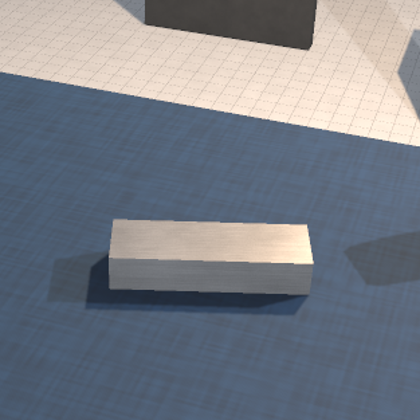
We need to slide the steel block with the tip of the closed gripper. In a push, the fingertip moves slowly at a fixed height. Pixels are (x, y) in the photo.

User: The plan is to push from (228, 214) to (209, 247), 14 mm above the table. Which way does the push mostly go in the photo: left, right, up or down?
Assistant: down

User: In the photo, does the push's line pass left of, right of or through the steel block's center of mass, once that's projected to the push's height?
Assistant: Through it

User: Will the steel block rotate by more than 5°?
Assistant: No.
